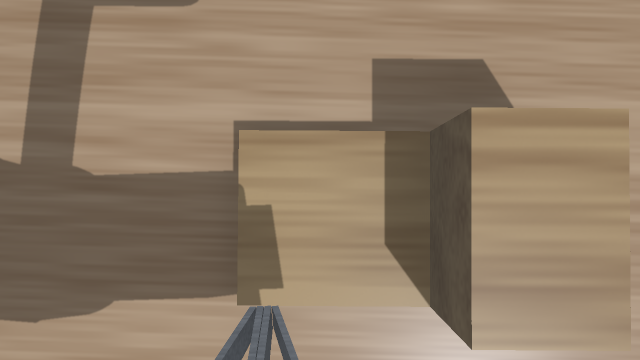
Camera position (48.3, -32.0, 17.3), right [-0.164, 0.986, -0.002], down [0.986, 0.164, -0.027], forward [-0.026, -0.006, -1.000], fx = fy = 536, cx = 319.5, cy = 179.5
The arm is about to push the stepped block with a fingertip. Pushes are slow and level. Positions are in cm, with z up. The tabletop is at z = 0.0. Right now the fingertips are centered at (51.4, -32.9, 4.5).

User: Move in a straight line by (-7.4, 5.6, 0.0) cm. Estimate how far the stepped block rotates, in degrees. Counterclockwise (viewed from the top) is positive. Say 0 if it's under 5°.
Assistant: -27

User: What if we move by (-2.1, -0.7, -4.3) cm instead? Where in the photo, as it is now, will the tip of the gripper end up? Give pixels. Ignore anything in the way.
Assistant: (269, 217)

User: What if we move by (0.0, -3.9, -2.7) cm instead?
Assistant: (143, 273)

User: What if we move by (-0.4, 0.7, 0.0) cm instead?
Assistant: (297, 305)

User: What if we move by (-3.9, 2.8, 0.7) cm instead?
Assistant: (411, 172)

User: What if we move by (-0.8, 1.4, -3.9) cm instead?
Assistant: (327, 269)
